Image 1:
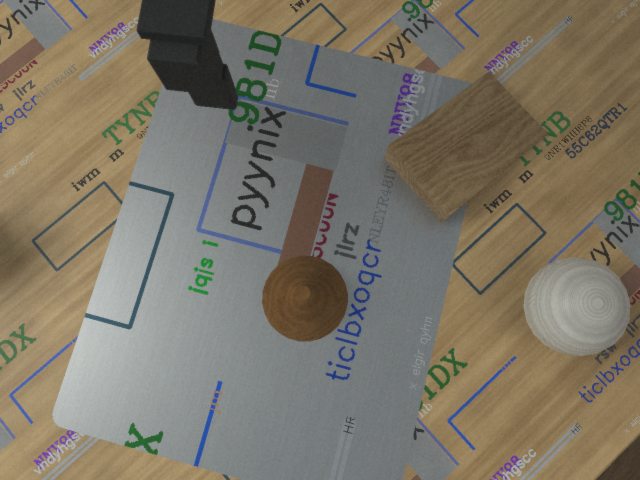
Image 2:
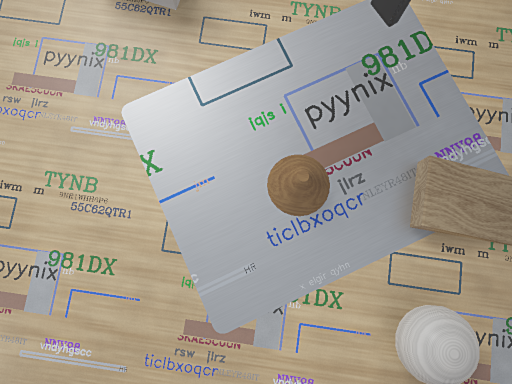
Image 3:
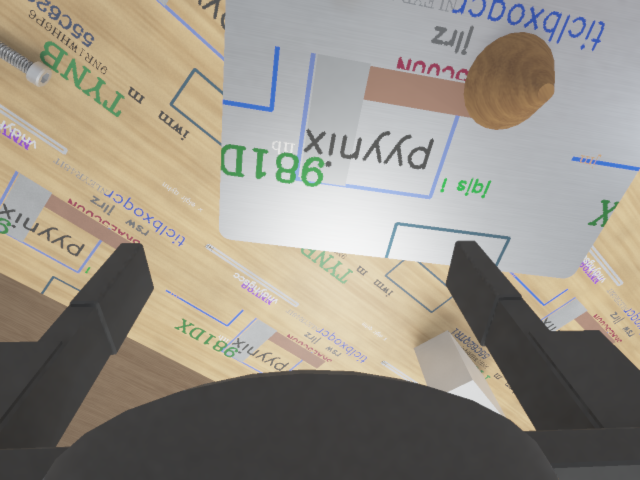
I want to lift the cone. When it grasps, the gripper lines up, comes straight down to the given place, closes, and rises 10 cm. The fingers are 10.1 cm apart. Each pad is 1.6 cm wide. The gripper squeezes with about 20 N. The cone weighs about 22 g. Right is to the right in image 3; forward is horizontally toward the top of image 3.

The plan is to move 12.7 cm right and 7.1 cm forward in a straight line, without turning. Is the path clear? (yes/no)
yes
